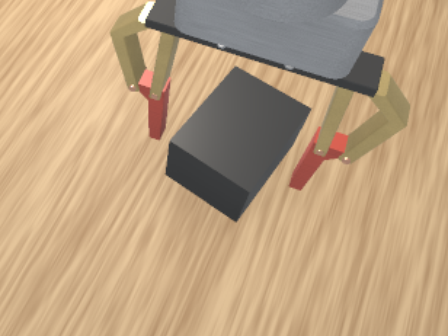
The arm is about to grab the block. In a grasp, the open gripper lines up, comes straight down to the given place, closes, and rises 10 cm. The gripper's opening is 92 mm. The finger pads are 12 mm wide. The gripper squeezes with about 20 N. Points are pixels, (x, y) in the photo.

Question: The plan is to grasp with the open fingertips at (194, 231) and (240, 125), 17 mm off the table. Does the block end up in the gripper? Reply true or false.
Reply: false
